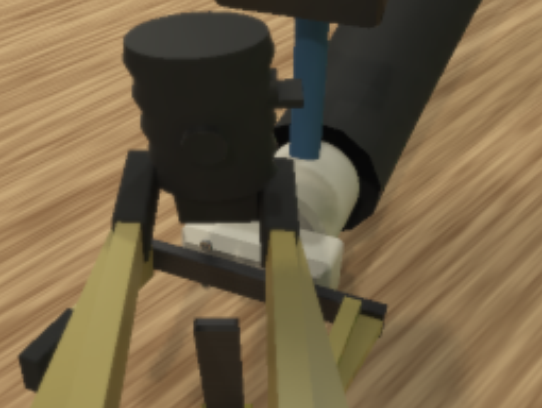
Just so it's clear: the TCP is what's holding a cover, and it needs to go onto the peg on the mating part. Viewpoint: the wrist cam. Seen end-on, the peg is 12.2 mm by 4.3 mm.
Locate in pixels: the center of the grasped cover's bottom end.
(220, 205)
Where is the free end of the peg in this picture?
(215, 321)
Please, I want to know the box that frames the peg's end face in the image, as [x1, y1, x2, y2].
[196, 318, 234, 325]
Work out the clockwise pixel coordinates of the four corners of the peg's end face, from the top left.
(197, 318), (234, 318), (234, 325), (196, 325)
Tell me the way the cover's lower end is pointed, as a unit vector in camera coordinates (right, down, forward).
[0.08, 0.66, 0.75]
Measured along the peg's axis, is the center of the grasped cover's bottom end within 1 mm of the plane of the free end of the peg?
No
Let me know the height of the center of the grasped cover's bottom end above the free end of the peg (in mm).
29.9
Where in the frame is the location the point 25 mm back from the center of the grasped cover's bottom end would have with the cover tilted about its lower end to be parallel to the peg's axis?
(213, 124)
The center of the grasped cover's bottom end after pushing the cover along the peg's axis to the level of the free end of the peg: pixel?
(226, 280)
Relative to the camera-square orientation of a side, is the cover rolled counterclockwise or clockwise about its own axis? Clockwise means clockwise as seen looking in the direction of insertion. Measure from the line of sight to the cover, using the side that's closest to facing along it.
Clockwise
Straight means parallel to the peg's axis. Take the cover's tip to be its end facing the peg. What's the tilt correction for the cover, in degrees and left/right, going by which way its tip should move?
2° left
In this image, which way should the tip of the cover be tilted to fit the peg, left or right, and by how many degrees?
Left, 2 degrees
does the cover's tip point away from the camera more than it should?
yes
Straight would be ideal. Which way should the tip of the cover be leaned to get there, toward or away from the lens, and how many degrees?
Toward the lens, 7°
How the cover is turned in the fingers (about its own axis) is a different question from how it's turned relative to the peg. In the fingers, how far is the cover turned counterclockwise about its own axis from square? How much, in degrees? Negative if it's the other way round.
0
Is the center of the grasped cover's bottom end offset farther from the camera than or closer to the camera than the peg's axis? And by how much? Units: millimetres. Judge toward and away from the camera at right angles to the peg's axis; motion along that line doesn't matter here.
13.7 mm farther
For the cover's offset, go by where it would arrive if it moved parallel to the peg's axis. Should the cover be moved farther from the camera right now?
No
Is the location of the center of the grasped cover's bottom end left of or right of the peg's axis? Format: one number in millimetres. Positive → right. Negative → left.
4.0
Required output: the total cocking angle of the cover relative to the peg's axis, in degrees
7
